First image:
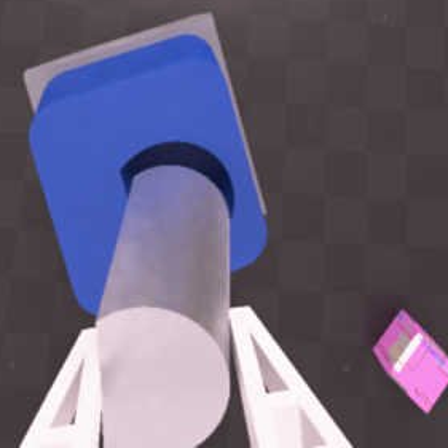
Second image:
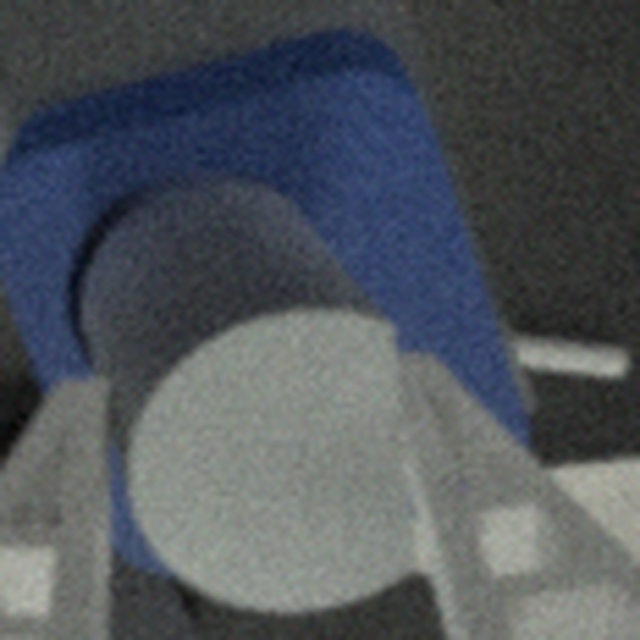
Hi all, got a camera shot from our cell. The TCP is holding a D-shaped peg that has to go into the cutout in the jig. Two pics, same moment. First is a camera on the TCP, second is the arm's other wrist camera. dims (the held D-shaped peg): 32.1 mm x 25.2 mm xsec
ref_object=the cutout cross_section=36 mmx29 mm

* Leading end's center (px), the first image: (170, 221)
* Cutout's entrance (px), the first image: (171, 204)
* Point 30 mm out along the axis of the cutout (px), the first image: (180, 277)
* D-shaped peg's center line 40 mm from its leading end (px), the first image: (152, 349)
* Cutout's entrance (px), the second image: (214, 303)
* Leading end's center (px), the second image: (219, 307)
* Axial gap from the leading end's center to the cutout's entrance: 5.2 mm
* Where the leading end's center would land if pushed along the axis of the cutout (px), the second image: (219, 291)
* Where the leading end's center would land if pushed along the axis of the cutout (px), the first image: (169, 210)
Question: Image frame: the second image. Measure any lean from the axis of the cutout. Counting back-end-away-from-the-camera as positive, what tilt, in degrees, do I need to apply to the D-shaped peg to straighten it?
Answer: 3.9 degrees
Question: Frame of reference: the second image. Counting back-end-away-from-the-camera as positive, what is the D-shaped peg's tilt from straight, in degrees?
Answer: -3.9 degrees
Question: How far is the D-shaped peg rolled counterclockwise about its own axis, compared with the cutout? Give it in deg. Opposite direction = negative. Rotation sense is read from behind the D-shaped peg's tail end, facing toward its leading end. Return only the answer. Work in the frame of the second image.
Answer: -12.6
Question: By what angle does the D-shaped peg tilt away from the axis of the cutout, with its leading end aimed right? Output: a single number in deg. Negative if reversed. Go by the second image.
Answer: -9.2
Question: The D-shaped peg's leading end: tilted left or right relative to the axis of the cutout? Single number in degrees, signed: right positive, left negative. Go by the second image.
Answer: -9.2
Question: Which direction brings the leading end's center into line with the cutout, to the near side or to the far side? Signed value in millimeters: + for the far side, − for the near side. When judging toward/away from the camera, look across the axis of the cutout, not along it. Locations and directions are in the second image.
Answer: 1.7
